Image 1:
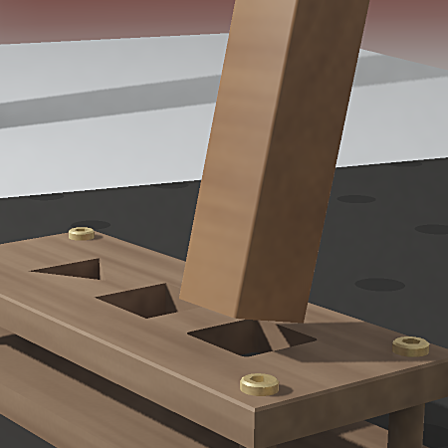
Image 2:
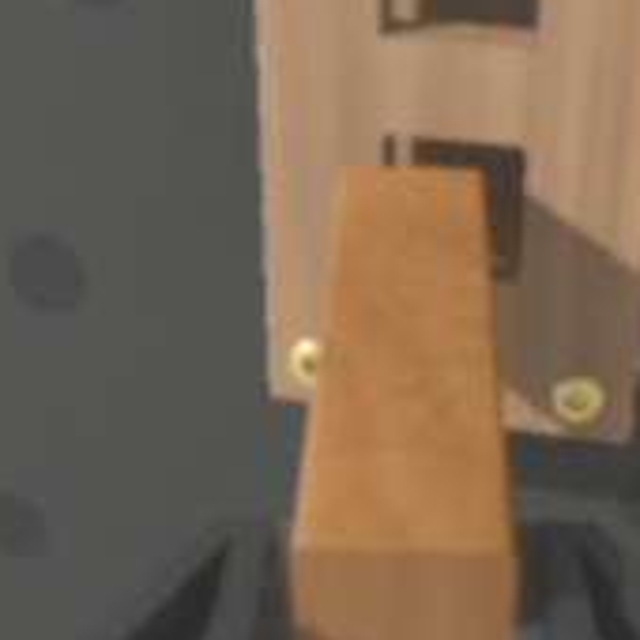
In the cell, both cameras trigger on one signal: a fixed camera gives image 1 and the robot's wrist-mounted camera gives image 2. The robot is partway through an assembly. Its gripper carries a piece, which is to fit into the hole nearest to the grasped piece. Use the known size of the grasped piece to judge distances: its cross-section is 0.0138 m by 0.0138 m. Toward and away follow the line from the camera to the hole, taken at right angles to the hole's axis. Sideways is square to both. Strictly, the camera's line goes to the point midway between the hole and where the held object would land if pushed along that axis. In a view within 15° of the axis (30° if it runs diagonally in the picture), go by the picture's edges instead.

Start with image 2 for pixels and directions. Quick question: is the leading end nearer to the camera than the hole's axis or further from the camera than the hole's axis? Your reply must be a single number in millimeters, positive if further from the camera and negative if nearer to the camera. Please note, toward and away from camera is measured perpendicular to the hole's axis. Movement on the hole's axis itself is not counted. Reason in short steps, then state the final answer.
Image 2: leading end at (410, 235), hole at (451, 210)
Image 1: leading end at (240, 310), hole at (251, 336)
Let g be the gap along the axis, d the offset away from image 2's camera, and s the offset to the right in image 2
s ≈ -2.2 mm
In image 2 it looks 4.1 mm out along the axis: 0.43 g + 0.91 d + 0.01 s = 4.1
In image 1 it looks 3.9 mm out along the axis: 0.95 g - 0.3 d + 0.07 s = 3.9
Solving: g = 5.0 mm, d = 2.2 mm
Answer: 2.2
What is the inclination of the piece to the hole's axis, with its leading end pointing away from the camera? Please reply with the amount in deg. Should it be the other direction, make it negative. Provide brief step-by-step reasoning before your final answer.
Leading end at (410, 235)
50 mm back along its center line: (405, 509)
If it were straight, that would be at (246, 503)
The difference has a component of 64.5 px nearer to the camera
At about 11.2 px/mm, that's 64.5 / 11.2 = 5.8 mm
Its back end leans asin(5.8 / 50) = 7° that way, so its leading end points further from the camera
Answer: 7
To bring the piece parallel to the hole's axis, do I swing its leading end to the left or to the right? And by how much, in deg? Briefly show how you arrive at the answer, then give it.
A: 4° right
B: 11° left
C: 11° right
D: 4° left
Leading end at (410, 235)
50 mm back along its center line: (405, 509)
If it were straight, that would be at (246, 503)
The difference has a component of 138.1 px to the right
At about 13.92 px/mm, that's 138.1 / 13.92 = 9.9 mm
Its back end leans asin(9.9 / 50) = 11° that way, so its leading end points to the left
Answer: C
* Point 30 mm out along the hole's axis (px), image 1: (255, 142)
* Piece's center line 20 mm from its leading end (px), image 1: (266, 179)
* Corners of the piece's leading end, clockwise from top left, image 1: (177, 297), (245, 303), (305, 323), (235, 318)
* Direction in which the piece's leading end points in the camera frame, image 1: [-0.16, 0.97, 0.17]
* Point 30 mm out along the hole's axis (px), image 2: (374, 343)
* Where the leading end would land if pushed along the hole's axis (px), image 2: (422, 216)
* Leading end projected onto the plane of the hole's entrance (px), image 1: (240, 341)
